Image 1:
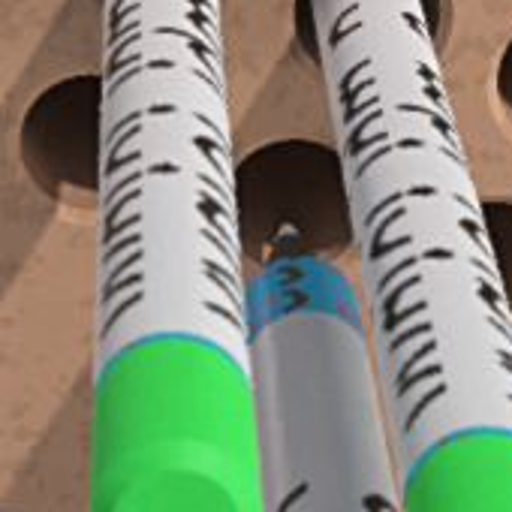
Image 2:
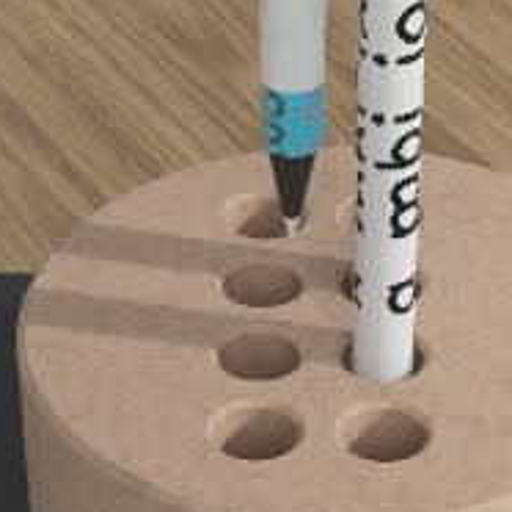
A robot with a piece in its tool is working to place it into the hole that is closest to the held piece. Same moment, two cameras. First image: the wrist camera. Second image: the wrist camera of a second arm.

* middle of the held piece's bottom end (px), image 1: (286, 229)
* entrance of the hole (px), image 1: (294, 210)
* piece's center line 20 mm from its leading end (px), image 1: (303, 343)
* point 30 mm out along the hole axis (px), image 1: (316, 373)
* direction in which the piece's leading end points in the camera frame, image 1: [-0.03, -0.43, 0.90]
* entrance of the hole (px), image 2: (259, 351)
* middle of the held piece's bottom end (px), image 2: (291, 236)
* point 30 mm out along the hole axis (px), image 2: (257, 157)
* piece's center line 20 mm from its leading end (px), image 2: (292, 102)
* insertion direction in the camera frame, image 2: [0.01, 0.77, 0.64]
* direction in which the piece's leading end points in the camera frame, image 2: [0.00, 0.77, 0.64]
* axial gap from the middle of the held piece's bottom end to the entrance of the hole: 16.2 mm
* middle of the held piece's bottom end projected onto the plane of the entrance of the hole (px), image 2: (291, 338)
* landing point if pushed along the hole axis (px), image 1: (276, 149)

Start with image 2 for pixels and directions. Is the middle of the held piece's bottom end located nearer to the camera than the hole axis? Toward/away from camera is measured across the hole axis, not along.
no

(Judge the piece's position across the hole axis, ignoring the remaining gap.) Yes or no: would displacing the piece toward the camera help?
Yes

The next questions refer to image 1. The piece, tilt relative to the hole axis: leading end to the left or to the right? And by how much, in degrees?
0 degrees

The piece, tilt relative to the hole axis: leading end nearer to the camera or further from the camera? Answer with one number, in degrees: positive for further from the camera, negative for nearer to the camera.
0
